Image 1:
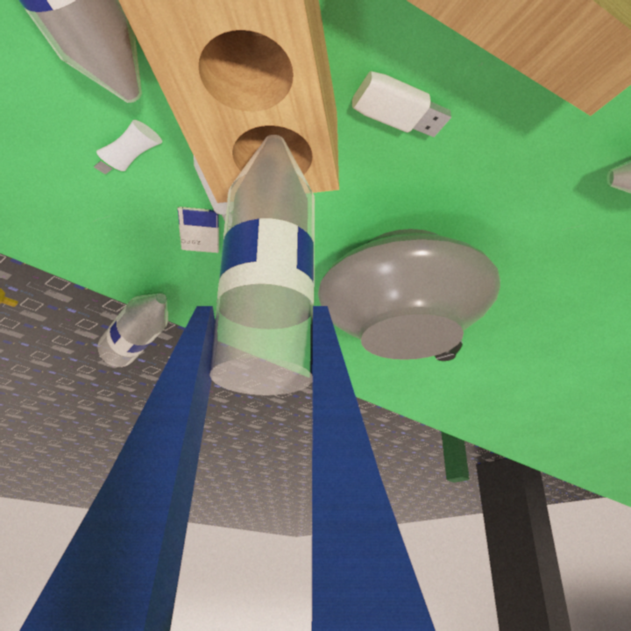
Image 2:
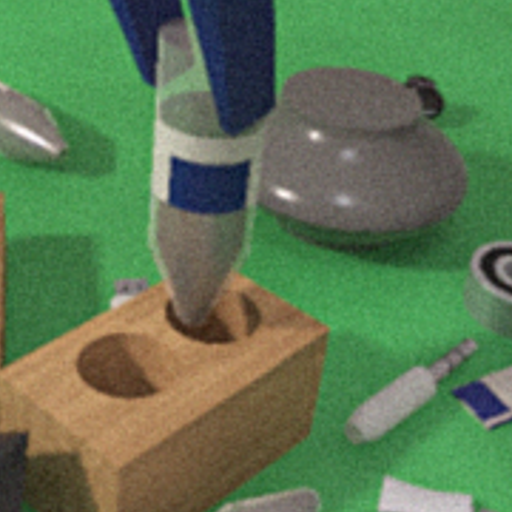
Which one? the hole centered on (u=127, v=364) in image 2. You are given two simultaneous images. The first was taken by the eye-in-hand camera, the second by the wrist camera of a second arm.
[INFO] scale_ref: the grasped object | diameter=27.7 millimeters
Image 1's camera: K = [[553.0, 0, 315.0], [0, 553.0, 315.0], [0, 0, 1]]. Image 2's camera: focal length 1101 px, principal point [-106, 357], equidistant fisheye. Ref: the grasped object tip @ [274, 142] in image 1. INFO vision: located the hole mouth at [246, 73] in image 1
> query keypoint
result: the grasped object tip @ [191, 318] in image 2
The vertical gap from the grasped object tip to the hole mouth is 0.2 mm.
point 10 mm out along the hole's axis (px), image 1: [244, 96]
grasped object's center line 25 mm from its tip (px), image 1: [271, 200]
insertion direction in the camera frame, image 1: [0.00, -0.88, 0.48]
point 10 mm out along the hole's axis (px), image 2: [129, 335]
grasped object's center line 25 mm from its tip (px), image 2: [199, 244]
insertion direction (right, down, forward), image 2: [0.10, 0.77, 0.62]
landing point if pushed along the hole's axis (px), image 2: [191, 319]
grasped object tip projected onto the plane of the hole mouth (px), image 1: [274, 141]

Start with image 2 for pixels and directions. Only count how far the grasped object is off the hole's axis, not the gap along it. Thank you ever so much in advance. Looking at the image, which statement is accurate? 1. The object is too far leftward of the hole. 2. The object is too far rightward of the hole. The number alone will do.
2

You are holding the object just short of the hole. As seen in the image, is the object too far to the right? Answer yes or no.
Yes

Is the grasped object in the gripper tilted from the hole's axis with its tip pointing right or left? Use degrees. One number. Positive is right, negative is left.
-1.4

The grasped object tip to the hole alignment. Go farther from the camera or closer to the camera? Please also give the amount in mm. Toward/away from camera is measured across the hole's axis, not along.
22.0 mm closer

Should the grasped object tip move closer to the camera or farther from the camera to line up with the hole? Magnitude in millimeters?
22.0 mm closer

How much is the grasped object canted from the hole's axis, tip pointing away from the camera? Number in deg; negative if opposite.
-0.6
